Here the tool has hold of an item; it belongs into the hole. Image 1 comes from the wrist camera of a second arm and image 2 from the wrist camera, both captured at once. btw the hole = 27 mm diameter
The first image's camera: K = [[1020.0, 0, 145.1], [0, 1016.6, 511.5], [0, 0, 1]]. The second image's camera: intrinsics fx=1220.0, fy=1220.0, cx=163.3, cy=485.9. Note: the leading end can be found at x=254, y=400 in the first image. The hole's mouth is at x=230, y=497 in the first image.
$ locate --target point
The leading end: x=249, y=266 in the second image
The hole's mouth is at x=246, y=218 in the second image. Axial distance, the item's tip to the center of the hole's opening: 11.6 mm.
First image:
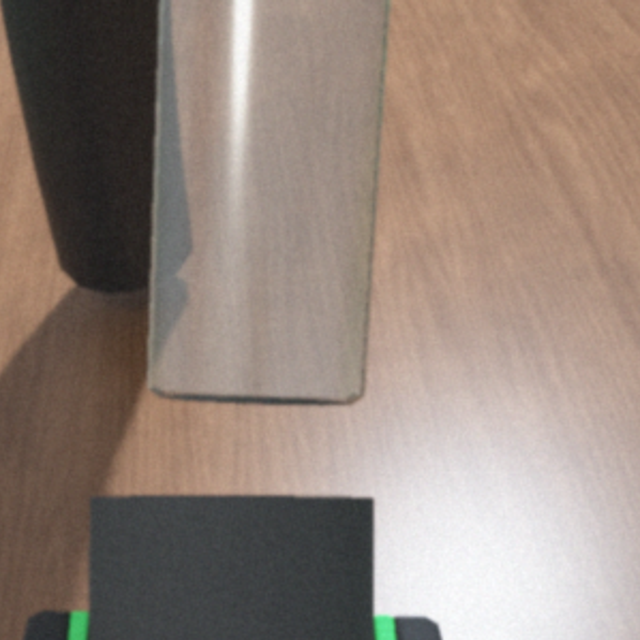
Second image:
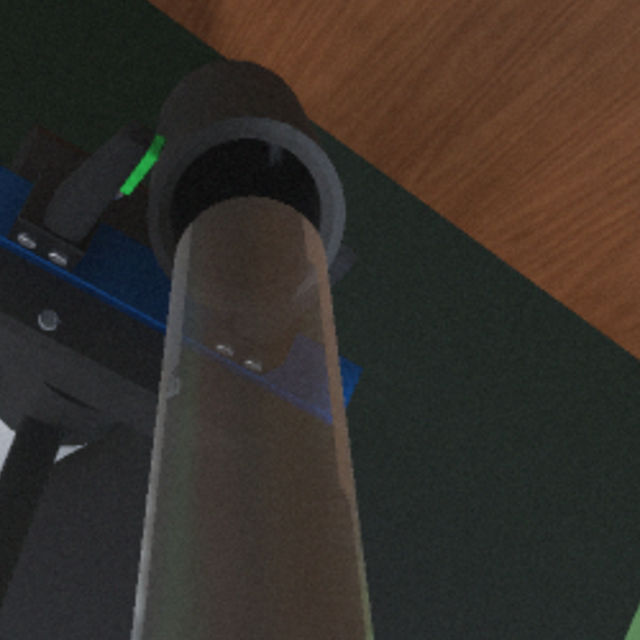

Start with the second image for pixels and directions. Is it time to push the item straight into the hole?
Not yet. Swing the item's back end 2° right and 9° up in the image, pivoting on its leading end. Shift the item 5.2 mm up in the image. Then push it straight in.
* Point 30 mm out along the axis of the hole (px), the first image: x=231, y=256
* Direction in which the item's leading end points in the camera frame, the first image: [-0.03, 0.99, 0.15]
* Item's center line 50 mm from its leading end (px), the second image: x=250, y=424
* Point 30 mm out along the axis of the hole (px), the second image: x=255, y=266
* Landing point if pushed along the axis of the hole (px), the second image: x=246, y=247
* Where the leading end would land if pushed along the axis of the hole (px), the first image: x=254, y=497
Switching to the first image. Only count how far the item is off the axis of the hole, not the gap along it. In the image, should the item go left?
Yes
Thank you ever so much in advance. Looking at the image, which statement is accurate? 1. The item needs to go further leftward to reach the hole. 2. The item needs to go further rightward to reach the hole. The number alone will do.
1
